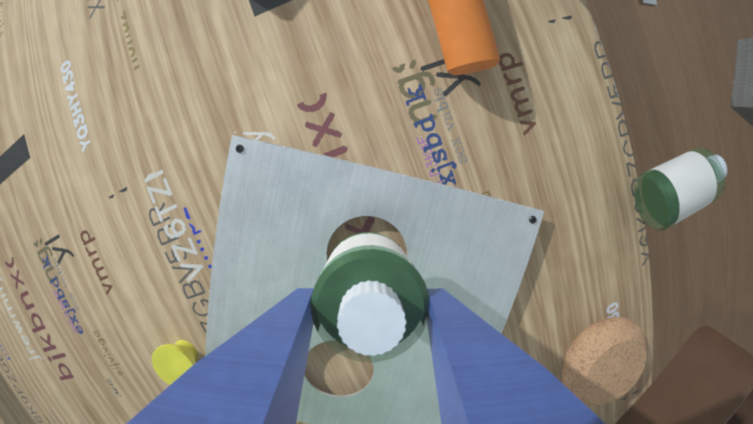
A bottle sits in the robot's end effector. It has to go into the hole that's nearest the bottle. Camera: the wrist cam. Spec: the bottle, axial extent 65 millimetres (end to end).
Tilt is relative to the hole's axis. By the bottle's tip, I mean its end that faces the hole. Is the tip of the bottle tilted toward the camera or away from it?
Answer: away
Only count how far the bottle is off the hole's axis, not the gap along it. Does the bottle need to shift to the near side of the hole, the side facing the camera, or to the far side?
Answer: far
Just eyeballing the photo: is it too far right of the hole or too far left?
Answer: It's too far right.
